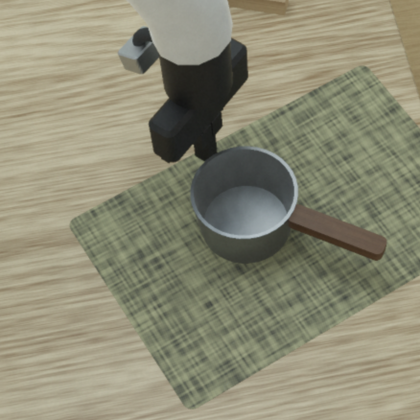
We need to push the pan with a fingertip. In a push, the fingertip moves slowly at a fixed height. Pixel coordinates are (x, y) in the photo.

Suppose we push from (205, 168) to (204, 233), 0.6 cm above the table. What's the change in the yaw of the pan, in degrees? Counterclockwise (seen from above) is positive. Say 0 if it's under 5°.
44
